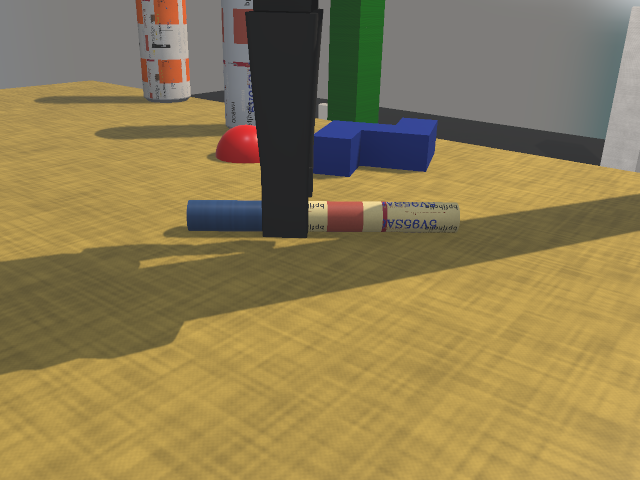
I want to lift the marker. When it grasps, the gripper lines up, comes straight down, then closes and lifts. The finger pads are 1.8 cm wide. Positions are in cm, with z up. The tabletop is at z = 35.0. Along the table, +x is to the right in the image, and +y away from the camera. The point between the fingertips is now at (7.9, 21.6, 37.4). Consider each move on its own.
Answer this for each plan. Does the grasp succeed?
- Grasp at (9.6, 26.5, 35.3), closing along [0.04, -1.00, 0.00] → Yes
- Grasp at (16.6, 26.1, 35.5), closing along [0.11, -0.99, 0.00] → Yes
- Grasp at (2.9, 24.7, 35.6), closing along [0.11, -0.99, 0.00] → Yes
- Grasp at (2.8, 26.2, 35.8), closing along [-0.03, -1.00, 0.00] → Yes
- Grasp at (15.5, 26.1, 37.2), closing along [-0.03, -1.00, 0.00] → No
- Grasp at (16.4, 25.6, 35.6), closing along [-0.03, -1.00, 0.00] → Yes
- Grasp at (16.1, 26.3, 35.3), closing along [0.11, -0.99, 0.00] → Yes
